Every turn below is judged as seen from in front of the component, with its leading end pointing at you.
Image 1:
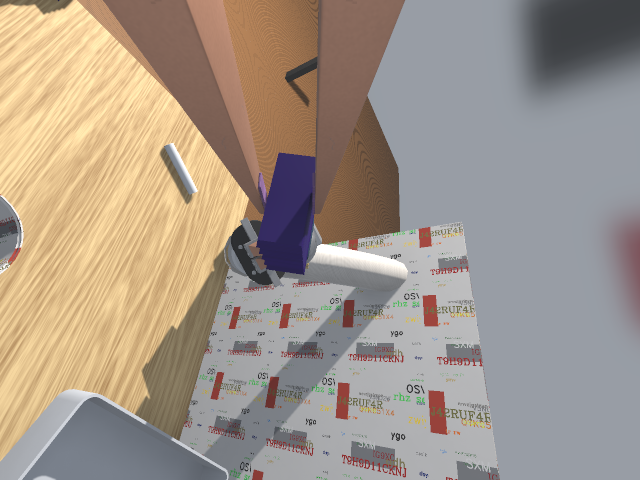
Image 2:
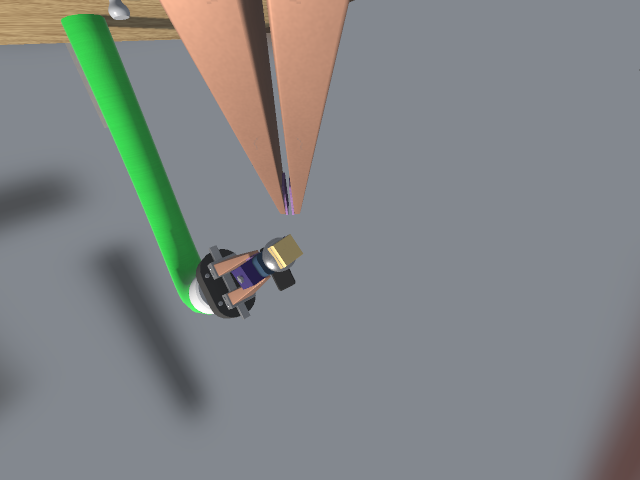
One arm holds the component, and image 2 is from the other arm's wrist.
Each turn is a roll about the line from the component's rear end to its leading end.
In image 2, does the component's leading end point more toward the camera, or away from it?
Toward

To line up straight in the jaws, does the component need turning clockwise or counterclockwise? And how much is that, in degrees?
9° clockwise

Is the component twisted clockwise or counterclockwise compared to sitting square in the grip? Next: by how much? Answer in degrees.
9° counterclockwise
